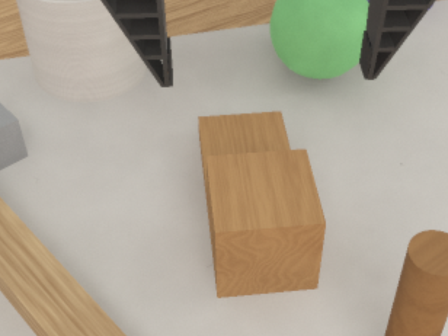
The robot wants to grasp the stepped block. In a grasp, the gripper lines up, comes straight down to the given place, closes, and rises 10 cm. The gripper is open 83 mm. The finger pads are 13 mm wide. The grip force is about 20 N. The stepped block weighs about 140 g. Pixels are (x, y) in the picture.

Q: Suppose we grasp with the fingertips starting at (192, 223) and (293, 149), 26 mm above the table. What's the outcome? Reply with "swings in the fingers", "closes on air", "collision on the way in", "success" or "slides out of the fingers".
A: slides out of the fingers
